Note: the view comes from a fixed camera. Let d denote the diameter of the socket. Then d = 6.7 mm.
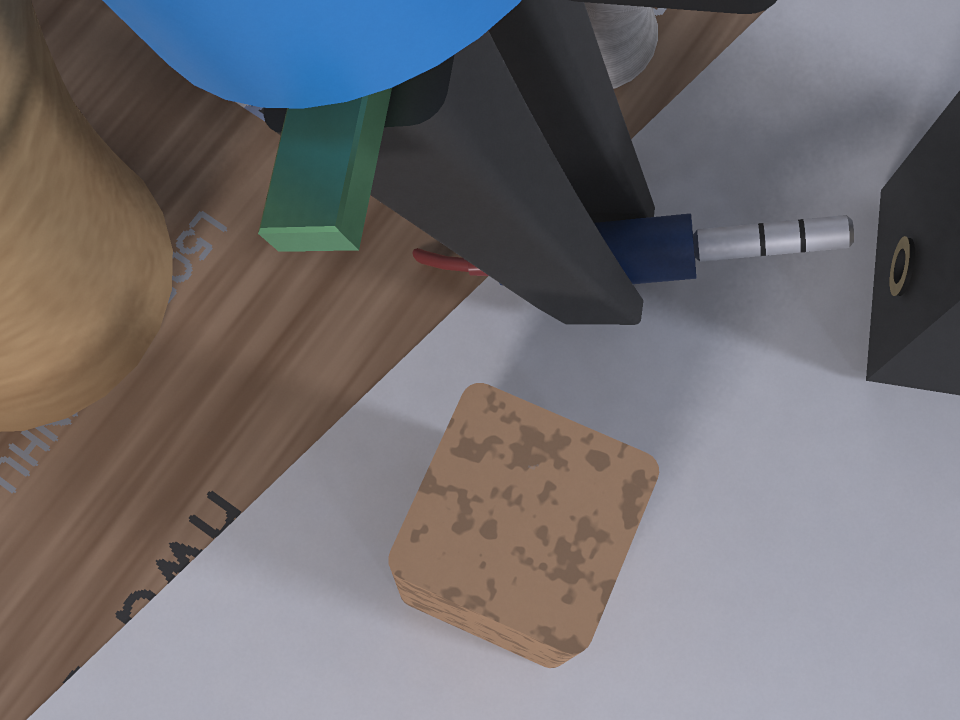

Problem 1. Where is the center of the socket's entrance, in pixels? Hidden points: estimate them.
[899, 266]

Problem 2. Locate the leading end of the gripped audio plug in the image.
[852, 231]

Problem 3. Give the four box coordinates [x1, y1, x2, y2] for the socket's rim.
[893, 248, 905, 283]

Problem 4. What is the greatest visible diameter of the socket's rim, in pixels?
36

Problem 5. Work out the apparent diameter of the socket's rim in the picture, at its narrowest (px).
10

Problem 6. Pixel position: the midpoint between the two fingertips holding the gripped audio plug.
[610, 266]

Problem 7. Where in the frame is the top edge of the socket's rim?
[903, 248]

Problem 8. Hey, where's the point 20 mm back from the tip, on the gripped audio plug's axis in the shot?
[745, 241]

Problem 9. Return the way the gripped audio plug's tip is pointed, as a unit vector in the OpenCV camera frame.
[0.98, -0.08, -0.18]

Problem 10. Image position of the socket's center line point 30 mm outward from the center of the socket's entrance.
[742, 242]

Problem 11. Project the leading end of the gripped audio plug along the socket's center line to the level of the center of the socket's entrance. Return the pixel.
[901, 238]

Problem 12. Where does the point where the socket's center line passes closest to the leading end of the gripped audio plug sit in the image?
[850, 258]

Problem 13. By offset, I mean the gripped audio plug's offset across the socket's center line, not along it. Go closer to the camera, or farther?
Closer.

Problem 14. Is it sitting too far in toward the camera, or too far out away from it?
Too far out away from it

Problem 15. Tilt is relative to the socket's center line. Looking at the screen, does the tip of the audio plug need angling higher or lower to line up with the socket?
Lower

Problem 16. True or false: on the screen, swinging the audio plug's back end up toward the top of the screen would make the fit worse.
False

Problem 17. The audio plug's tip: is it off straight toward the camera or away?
Toward, by 7°.

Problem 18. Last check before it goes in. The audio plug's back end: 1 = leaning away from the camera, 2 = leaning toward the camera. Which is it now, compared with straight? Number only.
1
